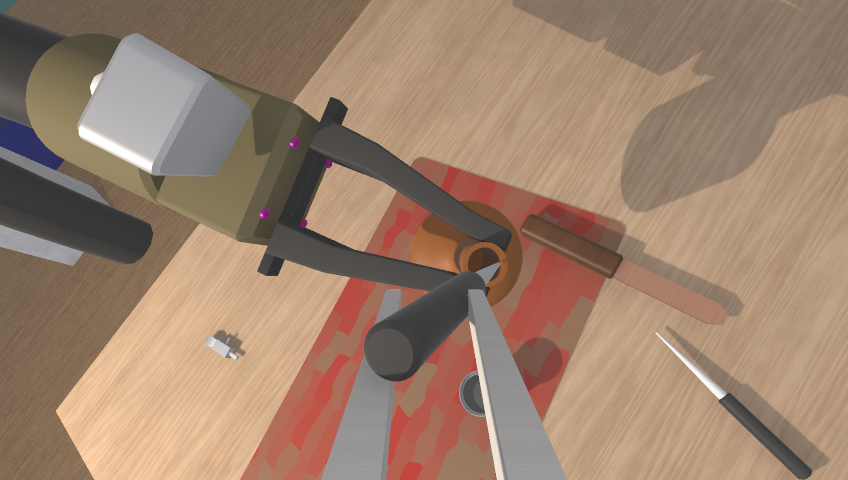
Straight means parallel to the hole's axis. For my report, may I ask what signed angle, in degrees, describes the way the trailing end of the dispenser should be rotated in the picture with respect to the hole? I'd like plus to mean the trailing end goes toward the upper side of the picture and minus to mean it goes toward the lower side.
+4°

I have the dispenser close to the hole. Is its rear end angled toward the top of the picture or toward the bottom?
Bottom

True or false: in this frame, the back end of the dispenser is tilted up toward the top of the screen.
False

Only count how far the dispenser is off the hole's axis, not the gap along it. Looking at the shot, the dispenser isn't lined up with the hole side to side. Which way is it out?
Right

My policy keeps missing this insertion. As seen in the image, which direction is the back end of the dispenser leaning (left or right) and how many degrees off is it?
Left, 18 degrees

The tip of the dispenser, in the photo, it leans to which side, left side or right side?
right

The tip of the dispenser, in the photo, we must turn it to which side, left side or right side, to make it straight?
left
